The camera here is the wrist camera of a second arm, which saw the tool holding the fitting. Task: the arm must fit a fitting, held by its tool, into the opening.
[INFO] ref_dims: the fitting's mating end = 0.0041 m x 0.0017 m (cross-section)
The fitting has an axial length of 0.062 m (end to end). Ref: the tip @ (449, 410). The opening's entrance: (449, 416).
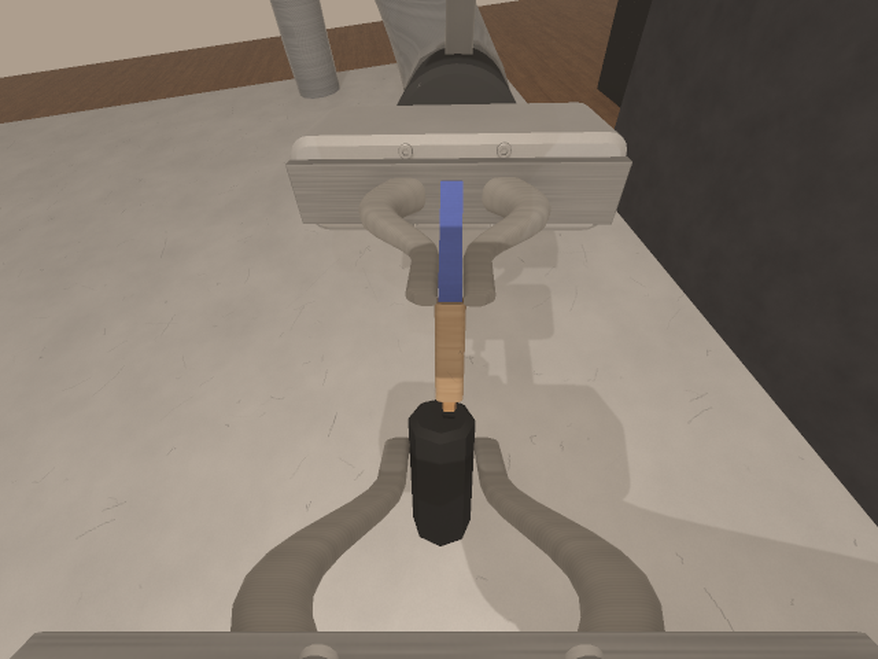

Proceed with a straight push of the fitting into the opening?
Yes. It's lined up and straight, so push it straight in.
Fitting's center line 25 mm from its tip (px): (450, 333)
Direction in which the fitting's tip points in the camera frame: [0.01, 0.90, 0.43]
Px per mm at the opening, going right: 3.4
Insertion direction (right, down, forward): [0.01, 0.90, 0.43]
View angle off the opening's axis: 50 deg
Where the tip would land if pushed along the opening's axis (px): (449, 416)
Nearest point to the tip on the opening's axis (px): (449, 410)
